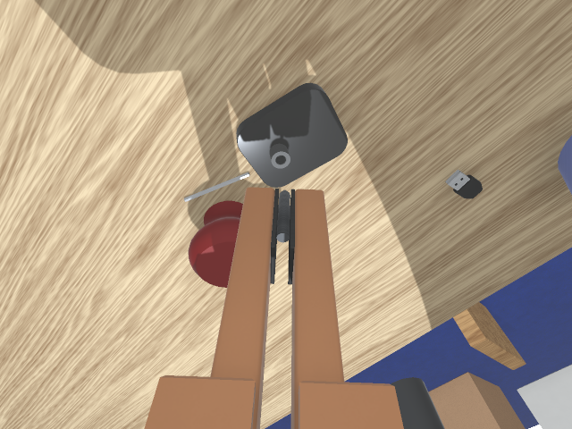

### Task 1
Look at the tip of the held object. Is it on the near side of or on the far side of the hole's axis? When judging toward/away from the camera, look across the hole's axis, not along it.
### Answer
far side
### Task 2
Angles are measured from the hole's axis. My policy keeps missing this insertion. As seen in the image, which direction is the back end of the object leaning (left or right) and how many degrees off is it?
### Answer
Left, 9.7 degrees
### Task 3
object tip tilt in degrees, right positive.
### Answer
9.7
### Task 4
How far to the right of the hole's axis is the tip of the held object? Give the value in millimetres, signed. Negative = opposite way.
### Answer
-2.3
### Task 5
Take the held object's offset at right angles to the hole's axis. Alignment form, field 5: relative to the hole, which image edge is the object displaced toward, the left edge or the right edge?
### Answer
Left edge
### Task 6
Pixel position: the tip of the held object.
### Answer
[284, 191]
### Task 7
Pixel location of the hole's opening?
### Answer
[280, 160]
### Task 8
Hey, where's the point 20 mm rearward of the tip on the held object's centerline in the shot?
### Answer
[283, 216]
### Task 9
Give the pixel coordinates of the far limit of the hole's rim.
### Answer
[282, 164]
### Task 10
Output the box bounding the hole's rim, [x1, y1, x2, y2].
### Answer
[275, 155, 285, 164]
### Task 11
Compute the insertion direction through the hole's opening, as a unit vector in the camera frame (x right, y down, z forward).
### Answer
[-0.15, -0.63, 0.76]
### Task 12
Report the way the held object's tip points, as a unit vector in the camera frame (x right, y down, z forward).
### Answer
[0.02, -0.65, 0.76]
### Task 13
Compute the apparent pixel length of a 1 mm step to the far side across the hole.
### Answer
1.5
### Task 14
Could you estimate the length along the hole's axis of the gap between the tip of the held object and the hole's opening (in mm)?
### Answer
28.1
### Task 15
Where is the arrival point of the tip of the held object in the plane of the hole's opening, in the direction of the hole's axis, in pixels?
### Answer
[277, 163]
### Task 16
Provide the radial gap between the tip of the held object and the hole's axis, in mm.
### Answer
2.8
